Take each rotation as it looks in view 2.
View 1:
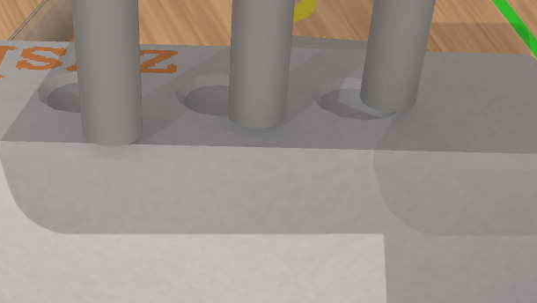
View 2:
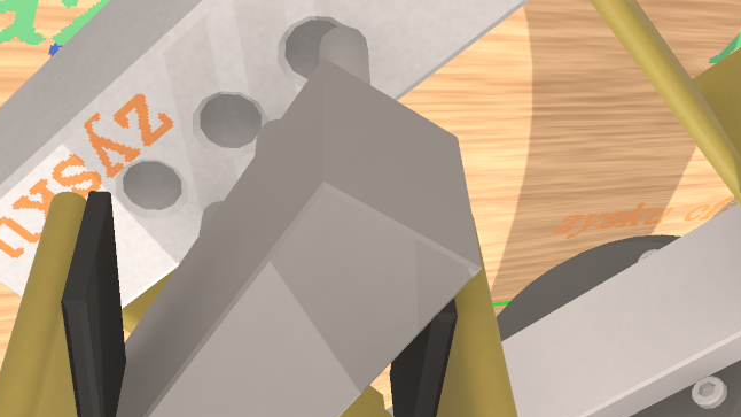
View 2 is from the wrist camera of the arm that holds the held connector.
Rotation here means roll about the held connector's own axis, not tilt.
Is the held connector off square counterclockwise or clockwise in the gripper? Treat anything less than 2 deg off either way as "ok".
Clockwise
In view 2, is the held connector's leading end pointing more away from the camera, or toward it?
Away
